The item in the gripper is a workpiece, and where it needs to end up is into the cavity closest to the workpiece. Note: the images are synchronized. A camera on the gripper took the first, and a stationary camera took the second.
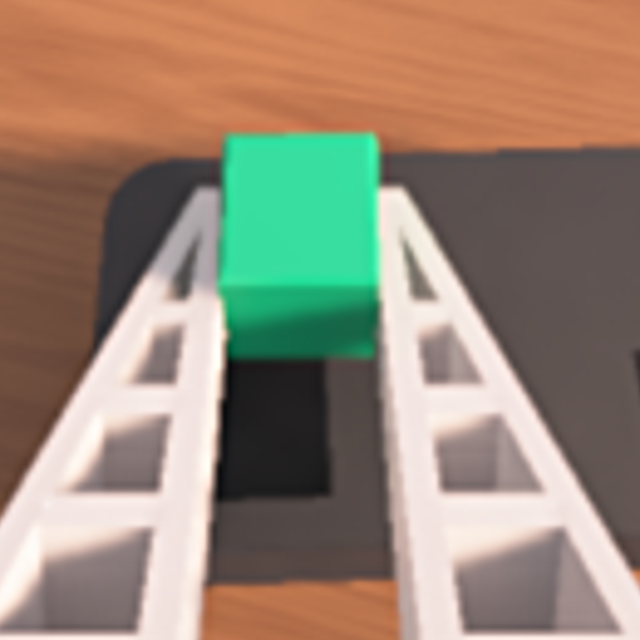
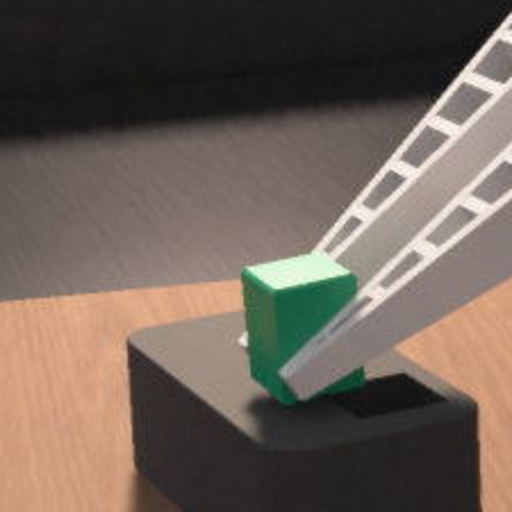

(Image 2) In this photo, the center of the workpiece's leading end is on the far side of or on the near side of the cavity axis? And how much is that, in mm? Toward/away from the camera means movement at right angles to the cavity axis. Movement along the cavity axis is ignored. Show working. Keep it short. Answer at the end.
Image 2: leading end at [307, 384], cavity at [382, 395]
Image 1: leading end at [300, 286], cavity at [246, 405]
Let g be the gap along the axis, d the offset away from image 2's camera, and s the offset to the right in image 2
s ≈ -16.1 mm
In image 2 it looks 3.0 mm out along the axis: 0.94 g + 0.34 d + 0.01 s = 3.0
In image 1 it looks 9.8 mm across the axis (right is positive): 0.83 d - 0.56 s = 9.8
Solving: g = 3.0 mm, d = 0.9 mm
Final answer: Far side, 0.9 mm
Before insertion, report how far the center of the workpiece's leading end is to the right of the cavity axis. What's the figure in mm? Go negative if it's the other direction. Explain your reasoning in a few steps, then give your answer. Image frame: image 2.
Leading end at [307, 384], cavity at [382, 395]
Gap along the axis ≈ 2.9 mm
Pushed straight in, it lands at [308, 397]
Its miss has a component of 73.7 px left
Scale that way ≈ 4.58 px/mm
Offset = 73.7 / 4.58 = 16.1 mm
Final answer: -16.1
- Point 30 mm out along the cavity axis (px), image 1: [235, 336]
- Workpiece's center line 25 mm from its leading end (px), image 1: [299, 207]
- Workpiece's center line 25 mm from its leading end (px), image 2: [298, 275]
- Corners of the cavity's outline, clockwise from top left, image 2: [315, 389], [404, 372], [449, 400], [358, 419]
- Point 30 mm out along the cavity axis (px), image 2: [376, 262]
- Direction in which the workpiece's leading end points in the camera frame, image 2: [0.08, 0.98, 0.20]
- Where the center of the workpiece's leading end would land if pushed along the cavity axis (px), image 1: [300, 293]
